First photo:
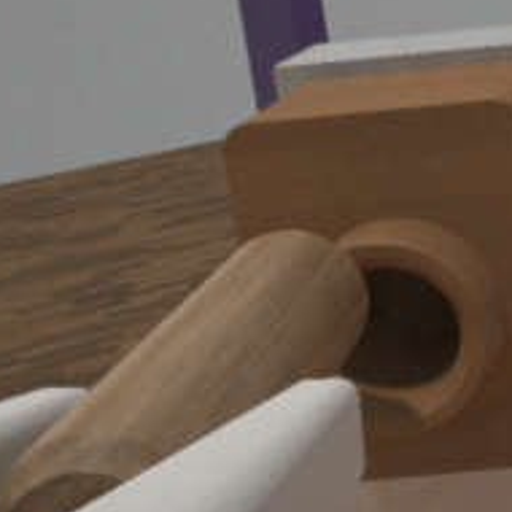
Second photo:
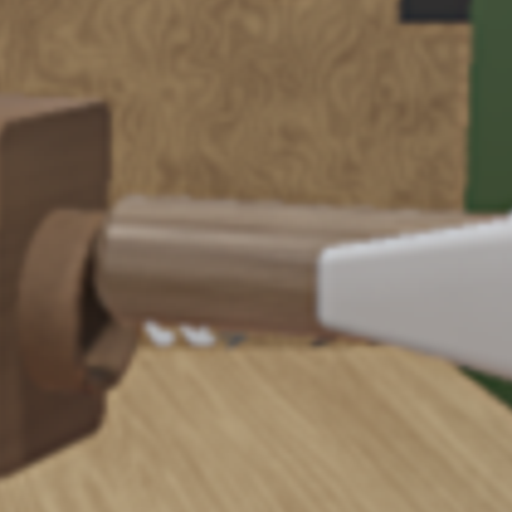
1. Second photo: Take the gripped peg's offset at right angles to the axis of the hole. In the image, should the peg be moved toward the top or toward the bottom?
Bottom

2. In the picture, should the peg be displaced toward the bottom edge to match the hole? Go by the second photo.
Yes

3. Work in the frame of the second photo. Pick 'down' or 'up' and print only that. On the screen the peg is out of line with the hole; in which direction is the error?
up

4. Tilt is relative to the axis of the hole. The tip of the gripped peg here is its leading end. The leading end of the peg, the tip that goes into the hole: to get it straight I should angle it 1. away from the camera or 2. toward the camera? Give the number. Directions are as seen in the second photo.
1

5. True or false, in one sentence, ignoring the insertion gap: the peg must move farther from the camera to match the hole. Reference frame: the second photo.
True, it must move farther from the camera.
